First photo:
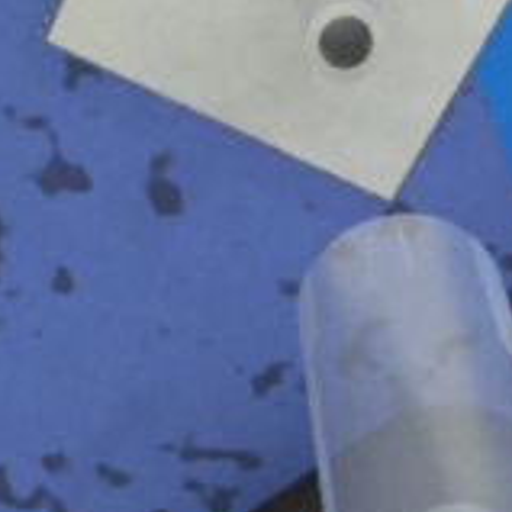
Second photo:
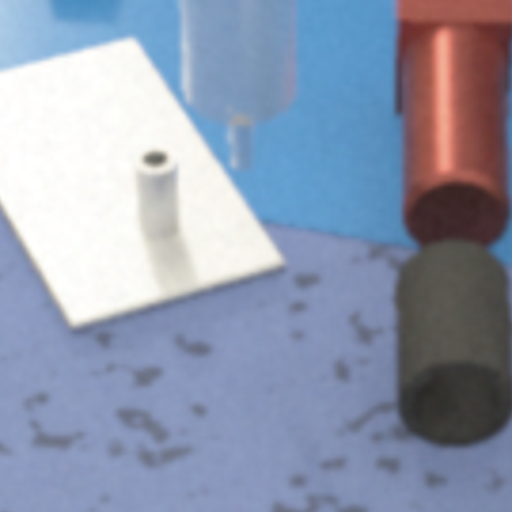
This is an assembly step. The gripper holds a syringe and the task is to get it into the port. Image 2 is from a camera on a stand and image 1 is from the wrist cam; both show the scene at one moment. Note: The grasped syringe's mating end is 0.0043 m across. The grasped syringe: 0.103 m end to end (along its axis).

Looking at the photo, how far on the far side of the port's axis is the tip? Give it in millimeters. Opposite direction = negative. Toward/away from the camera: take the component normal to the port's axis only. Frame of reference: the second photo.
-8

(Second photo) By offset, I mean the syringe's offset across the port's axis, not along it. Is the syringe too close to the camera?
Yes.

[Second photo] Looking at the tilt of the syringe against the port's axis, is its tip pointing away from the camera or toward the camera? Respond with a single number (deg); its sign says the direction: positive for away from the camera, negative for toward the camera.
0.0
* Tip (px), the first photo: [382, 232]
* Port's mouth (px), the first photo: [345, 42]
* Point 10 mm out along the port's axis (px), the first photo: [355, 84]
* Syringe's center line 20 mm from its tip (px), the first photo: [406, 336]
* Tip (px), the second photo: [242, 165]
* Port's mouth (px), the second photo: [155, 158]
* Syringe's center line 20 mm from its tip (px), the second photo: [239, 65]
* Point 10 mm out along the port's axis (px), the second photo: [152, 110]
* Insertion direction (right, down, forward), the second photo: [-0.01, 0.60, 0.80]
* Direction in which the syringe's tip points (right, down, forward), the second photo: [-0.01, 0.60, 0.80]
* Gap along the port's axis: 5 mm
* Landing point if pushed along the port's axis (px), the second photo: [242, 187]
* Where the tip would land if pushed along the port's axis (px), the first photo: [377, 210]
